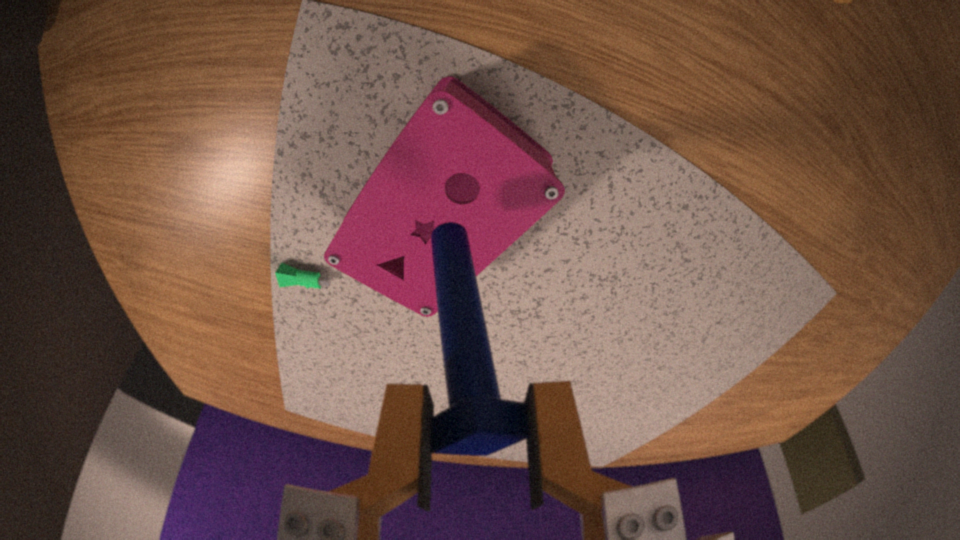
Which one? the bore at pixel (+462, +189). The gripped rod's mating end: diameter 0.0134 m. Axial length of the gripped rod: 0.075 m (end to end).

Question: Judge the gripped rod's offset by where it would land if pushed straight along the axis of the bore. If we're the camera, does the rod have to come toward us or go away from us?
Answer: toward us

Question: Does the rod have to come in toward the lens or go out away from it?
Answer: in

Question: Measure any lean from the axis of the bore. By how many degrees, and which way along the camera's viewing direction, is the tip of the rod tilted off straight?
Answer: 4.3° toward the camera

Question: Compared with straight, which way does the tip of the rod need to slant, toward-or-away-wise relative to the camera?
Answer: Away from the camera

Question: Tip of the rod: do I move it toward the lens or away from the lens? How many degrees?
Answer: Away from the lens, 4.3°

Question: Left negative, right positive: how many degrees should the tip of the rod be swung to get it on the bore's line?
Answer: 10.7°

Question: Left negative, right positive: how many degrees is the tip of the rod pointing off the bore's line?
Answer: -10.7°

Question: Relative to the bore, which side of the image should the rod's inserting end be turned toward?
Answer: Right

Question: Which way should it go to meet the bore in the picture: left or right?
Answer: Right

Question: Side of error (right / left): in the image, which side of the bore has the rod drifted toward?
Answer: Left

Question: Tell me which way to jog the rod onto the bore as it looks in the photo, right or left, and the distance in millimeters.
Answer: Right, 2.4 millimeters
